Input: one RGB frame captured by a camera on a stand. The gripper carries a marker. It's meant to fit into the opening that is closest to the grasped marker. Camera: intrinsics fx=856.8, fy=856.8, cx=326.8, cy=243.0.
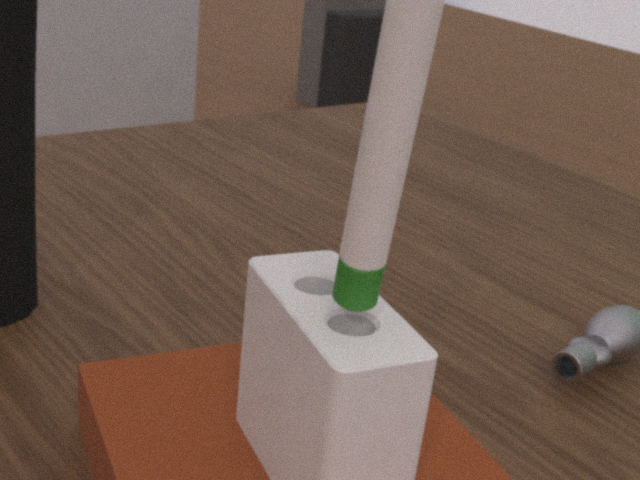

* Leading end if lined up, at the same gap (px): x=355, y=299

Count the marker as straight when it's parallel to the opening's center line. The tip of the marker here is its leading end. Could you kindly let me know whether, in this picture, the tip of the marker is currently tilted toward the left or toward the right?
The tip is tilted toward the left.

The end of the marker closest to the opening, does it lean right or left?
It leans left.
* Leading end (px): x=354, y=299
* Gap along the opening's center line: 7.1 mm

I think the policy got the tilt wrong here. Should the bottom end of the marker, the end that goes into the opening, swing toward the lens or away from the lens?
toward
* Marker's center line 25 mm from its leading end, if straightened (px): x=365, y=217
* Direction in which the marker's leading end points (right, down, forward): [-0.15, 0.83, 0.53]
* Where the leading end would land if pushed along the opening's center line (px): x=351, y=322

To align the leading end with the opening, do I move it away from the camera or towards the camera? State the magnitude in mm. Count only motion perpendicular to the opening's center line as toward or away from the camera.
0.2 mm away

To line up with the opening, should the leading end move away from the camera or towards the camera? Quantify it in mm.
0.2 mm away
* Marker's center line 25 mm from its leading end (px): x=369, y=223
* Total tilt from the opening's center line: 9°
